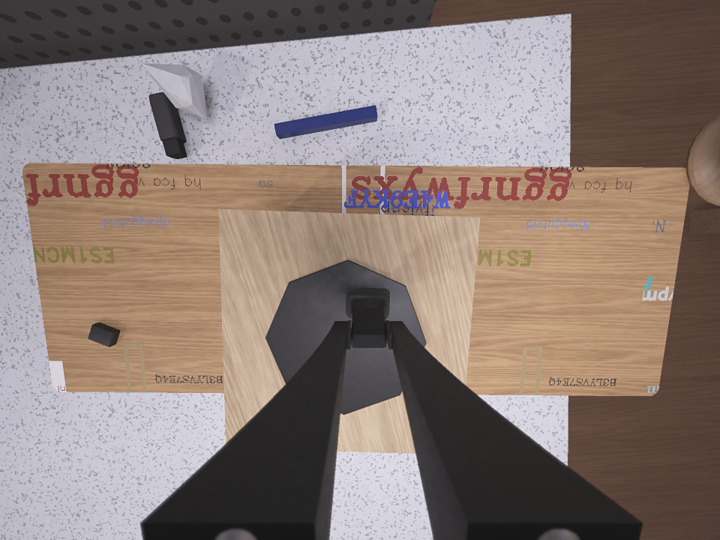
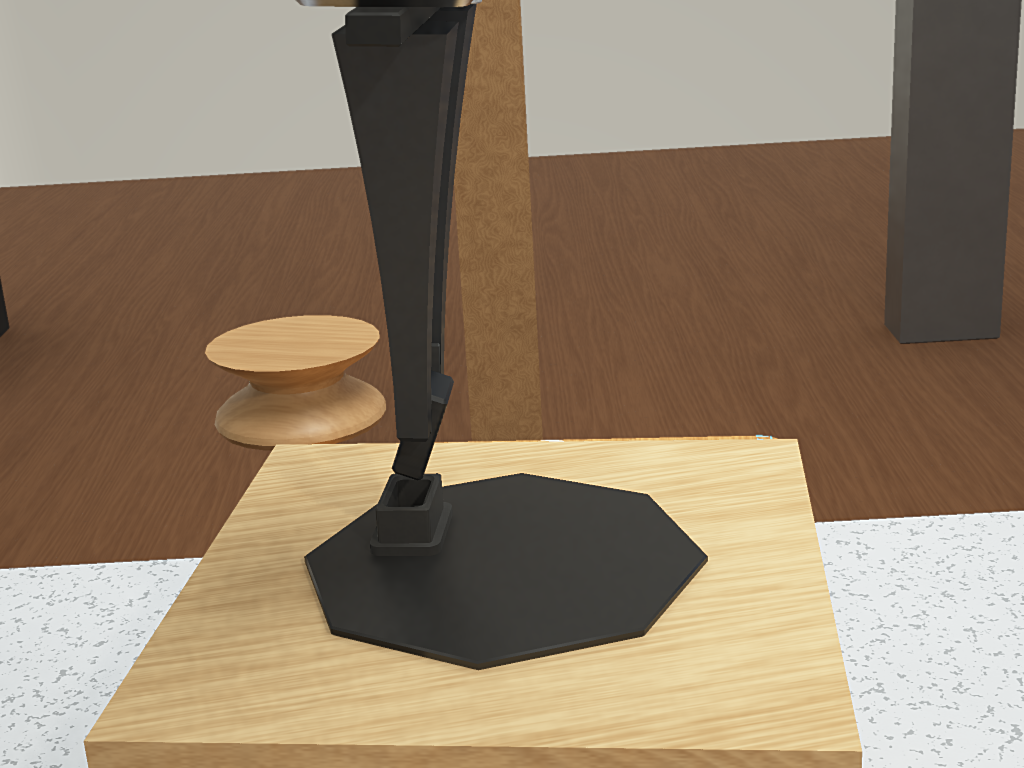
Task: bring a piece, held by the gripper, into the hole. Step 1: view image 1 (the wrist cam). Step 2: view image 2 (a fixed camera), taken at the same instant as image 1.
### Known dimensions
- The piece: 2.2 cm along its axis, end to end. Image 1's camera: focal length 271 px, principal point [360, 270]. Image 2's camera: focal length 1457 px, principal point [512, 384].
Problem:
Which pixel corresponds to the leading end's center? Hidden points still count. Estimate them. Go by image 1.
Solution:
[368, 312]
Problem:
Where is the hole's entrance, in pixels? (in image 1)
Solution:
[368, 307]
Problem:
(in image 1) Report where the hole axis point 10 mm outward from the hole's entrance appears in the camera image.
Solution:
[368, 312]
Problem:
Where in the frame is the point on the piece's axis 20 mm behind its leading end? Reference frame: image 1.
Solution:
[368, 340]
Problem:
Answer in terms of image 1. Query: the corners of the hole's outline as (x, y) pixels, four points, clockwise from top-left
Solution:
[352, 299], [384, 299], [383, 315], [352, 314]
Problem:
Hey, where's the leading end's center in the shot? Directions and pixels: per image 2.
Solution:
[410, 464]
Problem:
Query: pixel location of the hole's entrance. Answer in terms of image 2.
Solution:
[408, 490]
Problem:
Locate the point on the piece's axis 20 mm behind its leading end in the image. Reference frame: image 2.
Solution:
[434, 390]
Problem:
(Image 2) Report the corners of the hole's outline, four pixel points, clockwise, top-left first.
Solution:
[397, 476], [432, 476], [421, 505], [384, 505]
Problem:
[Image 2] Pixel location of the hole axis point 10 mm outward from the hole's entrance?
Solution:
[405, 451]
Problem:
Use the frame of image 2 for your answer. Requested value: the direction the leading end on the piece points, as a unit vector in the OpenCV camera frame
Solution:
[-0.31, 0.88, 0.37]
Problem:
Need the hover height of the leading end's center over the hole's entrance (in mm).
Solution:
6.8 mm
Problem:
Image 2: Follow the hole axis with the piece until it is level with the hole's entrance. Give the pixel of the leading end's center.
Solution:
[412, 490]
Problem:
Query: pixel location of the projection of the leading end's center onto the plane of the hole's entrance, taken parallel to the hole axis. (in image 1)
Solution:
[368, 308]
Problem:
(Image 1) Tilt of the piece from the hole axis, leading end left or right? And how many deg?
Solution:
right, 4°
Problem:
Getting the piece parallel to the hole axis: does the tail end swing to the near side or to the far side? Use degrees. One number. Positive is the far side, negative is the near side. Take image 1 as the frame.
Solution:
-21
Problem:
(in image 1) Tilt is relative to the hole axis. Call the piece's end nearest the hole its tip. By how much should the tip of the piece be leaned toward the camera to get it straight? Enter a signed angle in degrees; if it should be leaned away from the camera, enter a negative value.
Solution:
-21°
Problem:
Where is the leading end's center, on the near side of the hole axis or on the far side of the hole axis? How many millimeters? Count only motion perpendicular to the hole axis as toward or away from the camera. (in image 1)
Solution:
far side, 0.8 mm
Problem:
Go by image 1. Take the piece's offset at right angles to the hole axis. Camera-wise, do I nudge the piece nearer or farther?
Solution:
nearer
